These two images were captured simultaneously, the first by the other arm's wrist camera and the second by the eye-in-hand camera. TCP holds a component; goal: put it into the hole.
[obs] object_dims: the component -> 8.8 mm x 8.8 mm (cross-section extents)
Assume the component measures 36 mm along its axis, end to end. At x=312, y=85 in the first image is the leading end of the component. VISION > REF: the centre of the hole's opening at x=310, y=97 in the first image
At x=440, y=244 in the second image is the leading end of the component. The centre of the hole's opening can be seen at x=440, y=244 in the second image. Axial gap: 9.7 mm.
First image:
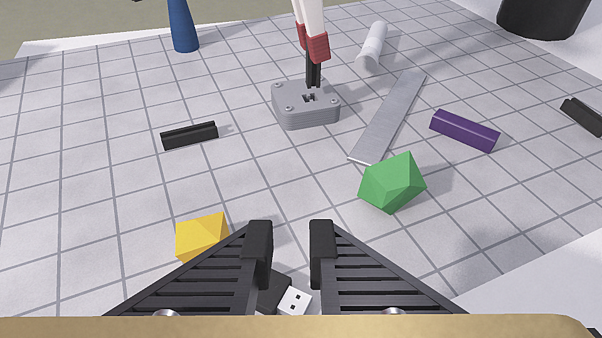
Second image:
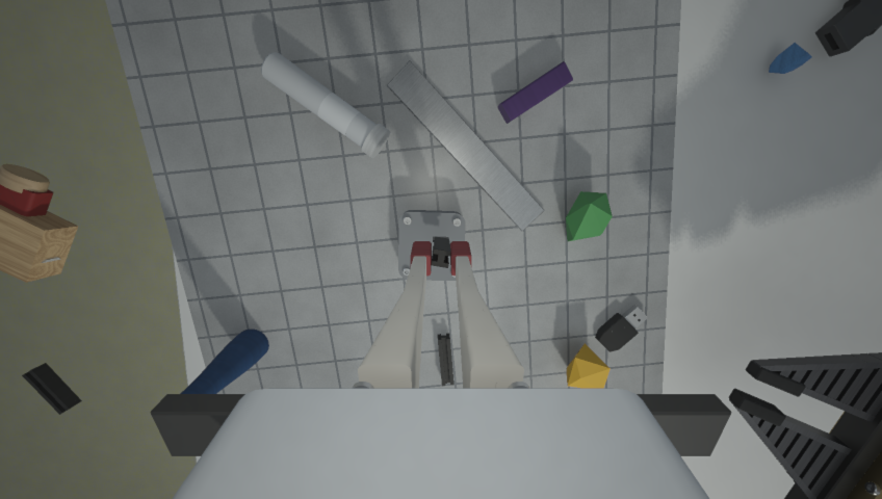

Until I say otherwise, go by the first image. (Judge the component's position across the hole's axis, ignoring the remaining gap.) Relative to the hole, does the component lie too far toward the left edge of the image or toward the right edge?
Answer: It lies too far toward the right edge.
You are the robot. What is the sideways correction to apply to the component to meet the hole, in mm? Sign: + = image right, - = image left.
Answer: -1.7 mm
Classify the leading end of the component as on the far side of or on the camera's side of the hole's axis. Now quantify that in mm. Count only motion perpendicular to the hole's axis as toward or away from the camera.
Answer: Far side, 0.7 mm
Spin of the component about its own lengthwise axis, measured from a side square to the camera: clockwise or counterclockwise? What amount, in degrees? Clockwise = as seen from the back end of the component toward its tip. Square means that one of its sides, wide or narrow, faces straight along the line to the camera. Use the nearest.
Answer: Hard to tell from this view: probably between 9° clockwise and 25° counterclockwise. A closer look or another angle would help.
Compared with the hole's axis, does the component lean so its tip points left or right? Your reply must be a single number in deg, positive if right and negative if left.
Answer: 0
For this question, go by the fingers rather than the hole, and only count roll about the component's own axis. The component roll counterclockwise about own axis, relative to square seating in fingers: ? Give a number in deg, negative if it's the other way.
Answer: -10
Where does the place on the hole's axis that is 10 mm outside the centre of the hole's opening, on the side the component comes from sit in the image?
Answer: x=310, y=85
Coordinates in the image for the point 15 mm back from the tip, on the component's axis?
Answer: x=313, y=65
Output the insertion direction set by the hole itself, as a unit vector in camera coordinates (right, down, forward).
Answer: [-0.01, 0.71, 0.71]
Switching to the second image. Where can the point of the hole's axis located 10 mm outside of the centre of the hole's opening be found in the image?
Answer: x=440, y=247
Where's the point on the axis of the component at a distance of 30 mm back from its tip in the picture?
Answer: x=441, y=255
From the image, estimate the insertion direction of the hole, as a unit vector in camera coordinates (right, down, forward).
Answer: [-0.02, -0.21, 0.98]
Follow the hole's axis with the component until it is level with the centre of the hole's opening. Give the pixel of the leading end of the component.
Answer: x=440, y=241
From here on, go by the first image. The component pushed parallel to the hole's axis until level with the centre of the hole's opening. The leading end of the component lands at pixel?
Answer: x=312, y=97
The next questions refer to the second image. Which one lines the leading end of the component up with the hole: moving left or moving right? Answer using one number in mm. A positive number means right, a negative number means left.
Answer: 0.1
